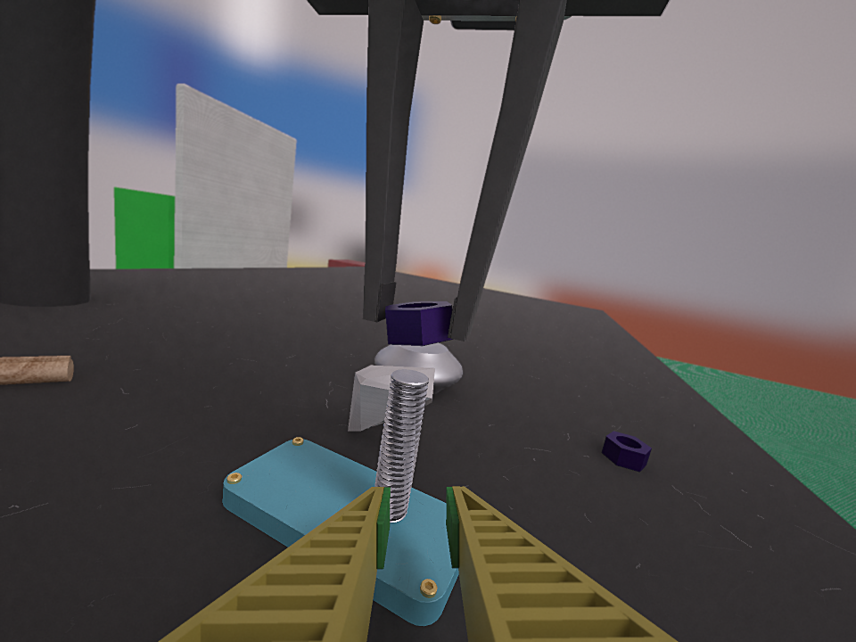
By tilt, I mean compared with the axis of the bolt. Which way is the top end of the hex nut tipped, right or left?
It's tipped left.
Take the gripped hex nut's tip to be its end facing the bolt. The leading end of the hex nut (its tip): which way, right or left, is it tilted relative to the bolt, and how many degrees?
Right, 12°
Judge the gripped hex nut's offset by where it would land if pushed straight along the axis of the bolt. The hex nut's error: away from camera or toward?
Away from the camera.
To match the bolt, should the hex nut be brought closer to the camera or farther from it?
Closer
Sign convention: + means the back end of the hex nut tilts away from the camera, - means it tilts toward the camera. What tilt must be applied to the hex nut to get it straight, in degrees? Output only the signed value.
-3
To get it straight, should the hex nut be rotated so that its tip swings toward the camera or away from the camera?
Away from the camera
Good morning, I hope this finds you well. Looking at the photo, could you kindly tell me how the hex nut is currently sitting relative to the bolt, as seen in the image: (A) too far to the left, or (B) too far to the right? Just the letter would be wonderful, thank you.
B
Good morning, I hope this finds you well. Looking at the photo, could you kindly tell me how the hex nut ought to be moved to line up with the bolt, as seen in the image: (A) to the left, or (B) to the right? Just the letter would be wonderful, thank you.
A
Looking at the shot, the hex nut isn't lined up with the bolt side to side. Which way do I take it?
Left
